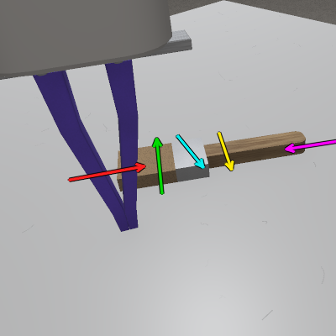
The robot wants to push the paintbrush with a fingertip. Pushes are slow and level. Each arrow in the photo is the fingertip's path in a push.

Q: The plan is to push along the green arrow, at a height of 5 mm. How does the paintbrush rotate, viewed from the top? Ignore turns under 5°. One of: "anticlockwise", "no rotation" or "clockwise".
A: clockwise
